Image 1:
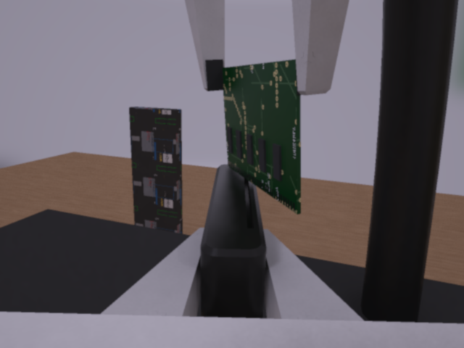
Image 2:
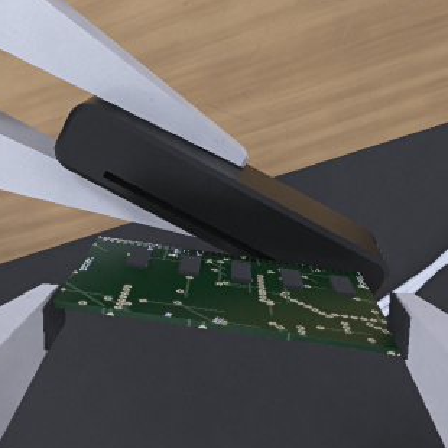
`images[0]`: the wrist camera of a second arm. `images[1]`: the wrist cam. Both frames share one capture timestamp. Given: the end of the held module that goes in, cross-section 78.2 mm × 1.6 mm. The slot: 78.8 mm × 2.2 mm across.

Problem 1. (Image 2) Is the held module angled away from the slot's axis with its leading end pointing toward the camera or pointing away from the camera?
Away
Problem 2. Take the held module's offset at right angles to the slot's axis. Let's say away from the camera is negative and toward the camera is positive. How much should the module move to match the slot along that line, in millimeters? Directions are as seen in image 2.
+6 mm
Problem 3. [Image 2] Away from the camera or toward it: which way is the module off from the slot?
away
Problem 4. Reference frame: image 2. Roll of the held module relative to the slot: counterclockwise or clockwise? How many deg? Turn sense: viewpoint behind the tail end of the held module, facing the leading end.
Counterclockwise, 20°
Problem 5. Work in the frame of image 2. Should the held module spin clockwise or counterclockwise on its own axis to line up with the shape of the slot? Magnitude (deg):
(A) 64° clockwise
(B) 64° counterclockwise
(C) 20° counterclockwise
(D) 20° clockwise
D
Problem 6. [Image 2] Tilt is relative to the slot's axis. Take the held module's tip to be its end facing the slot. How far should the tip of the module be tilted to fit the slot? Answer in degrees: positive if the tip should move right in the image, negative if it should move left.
+2°
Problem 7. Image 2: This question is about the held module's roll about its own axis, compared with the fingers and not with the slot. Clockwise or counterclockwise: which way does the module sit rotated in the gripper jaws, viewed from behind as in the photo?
Clockwise
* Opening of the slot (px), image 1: (247, 191)
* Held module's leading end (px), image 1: (256, 185)
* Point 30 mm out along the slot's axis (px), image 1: (249, 126)
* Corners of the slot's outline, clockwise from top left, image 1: (243, 169), (247, 169), (253, 227), (247, 226)
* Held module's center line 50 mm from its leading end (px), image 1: (252, 75)
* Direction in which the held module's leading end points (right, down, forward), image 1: [0.06, 0.96, 0.28]
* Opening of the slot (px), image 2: (222, 235)
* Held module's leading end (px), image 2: (229, 256)
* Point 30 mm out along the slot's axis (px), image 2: (216, 273)
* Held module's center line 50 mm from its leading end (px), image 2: (228, 320)
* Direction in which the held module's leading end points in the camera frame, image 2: [0.02, -0.21, 0.98]
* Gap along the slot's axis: 2 mm
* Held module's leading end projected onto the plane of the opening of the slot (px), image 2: (229, 255)
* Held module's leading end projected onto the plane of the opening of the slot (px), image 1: (256, 188)
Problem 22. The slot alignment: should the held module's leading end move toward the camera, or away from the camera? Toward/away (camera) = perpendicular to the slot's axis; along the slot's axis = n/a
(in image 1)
Toward
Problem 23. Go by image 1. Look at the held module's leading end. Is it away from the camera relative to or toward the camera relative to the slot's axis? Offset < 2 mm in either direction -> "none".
Away
